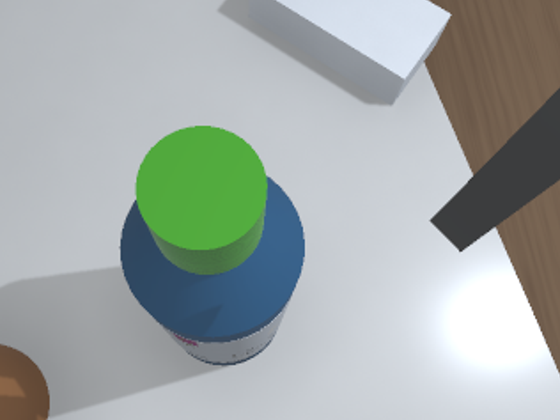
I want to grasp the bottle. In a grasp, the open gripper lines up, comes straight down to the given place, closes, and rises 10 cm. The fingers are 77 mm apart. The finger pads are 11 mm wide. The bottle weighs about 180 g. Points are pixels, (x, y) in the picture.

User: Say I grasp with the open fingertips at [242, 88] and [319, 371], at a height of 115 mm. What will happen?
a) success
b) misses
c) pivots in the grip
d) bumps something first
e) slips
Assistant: e
